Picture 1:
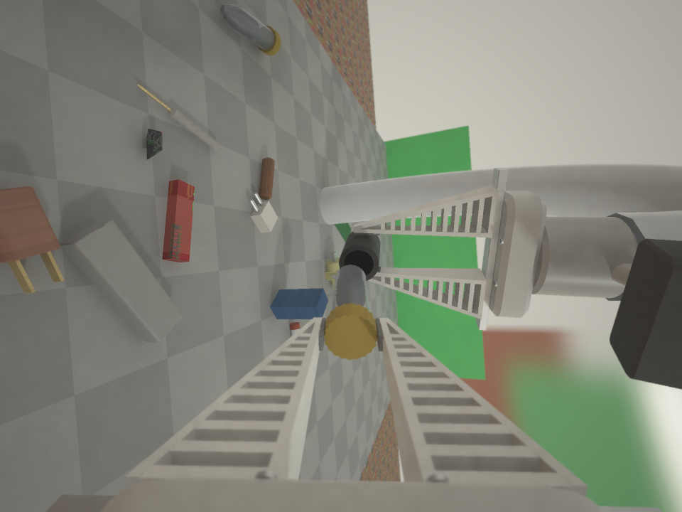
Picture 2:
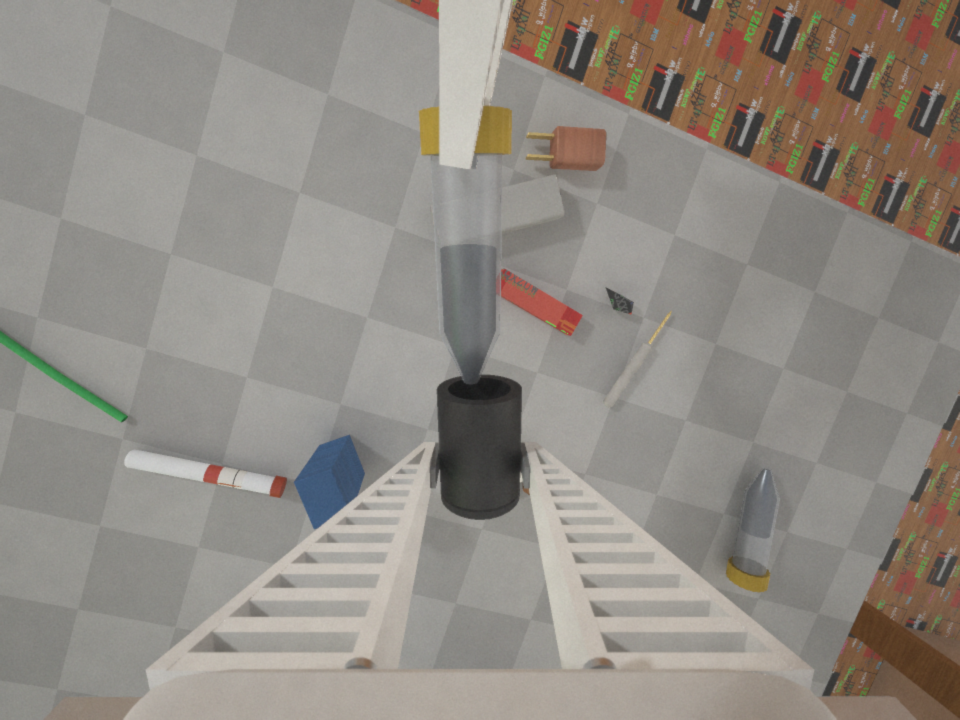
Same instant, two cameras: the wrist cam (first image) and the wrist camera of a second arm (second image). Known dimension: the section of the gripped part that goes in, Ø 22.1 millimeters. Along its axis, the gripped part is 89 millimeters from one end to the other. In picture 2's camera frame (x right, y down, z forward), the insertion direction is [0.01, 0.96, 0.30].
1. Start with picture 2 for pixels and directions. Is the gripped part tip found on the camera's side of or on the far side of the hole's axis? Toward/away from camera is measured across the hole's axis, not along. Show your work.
Picture 2: leading end at x=471, y=381, hole at x=479, y=388
Picture 1: leading end at x=350, y=267, hole at x=358, y=264
Let g be the gap along the axis, d the offset away from picture 2's camera, and s the offset to the right in picture 2
s ≈ -3.1 mm
In picture 2 it looks 2.8 mm out along the axis: 0.93 g + 0.36 d = 2.8
In picture 1 it looks -5.6 mm across the axis (right is positive): -0.97 d - 0.25 s = -5.6
Solving: g = 0.5 mm, d = 6.6 mm
Answer: far side

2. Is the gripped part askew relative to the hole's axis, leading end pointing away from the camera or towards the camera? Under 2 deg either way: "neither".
away
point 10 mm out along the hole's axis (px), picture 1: x=357, y=269
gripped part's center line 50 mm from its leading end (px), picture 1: x=350, y=299
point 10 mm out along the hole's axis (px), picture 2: x=479, y=362
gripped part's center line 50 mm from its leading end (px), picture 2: x=468, y=246
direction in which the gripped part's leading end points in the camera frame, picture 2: [0.01, 0.92, 0.40]
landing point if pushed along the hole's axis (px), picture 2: x=471, y=382
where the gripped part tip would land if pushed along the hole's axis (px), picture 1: x=350, y=267

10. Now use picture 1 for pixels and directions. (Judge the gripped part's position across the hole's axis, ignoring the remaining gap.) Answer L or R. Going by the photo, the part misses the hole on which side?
L

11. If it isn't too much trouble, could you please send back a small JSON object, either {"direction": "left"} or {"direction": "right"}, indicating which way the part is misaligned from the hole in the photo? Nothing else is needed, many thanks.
{"direction": "left"}
